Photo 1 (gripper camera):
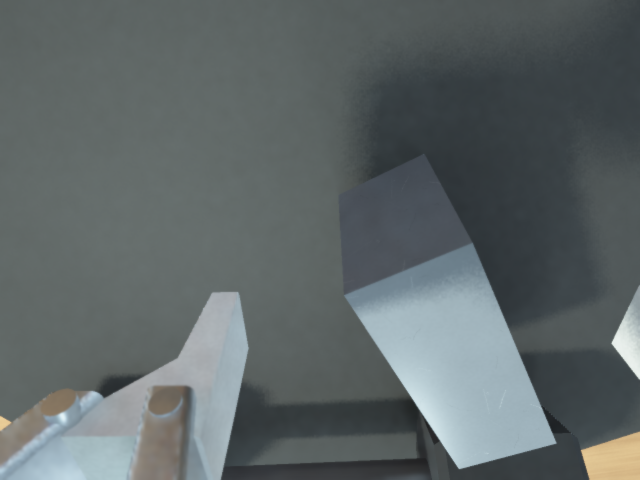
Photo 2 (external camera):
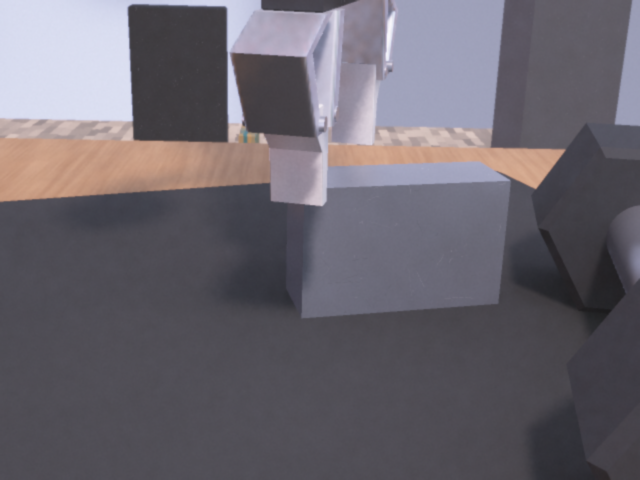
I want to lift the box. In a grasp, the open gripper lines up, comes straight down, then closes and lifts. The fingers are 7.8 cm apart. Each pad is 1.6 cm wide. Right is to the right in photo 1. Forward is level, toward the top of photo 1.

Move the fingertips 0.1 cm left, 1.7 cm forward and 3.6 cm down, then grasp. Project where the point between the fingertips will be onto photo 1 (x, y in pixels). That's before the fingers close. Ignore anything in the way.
[409, 172]

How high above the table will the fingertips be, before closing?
1.4 cm

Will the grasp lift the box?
No.
